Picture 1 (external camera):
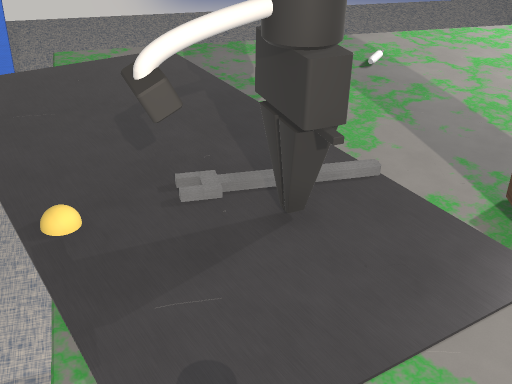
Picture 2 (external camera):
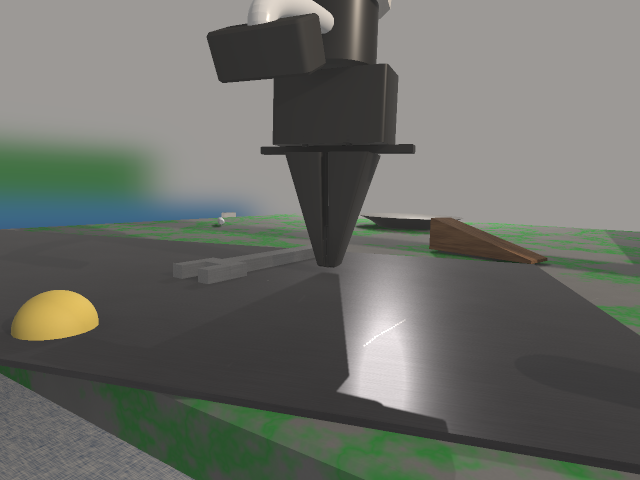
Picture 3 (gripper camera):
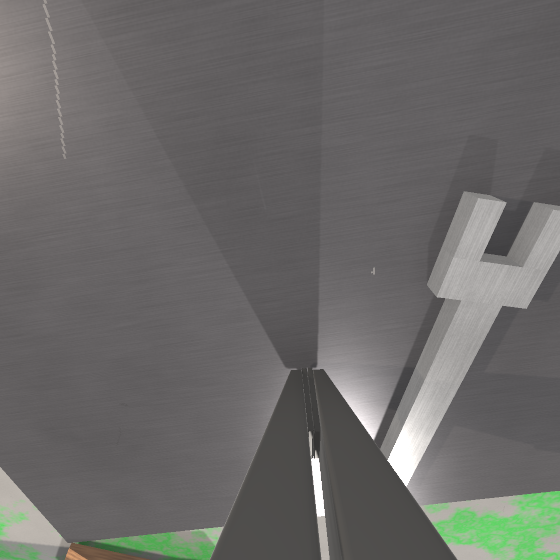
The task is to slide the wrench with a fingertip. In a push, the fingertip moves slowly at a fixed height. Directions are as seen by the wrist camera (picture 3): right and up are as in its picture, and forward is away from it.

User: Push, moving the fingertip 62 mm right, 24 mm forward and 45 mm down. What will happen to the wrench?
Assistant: It slides, and turns counterclockwise by about 15° (seen from above).
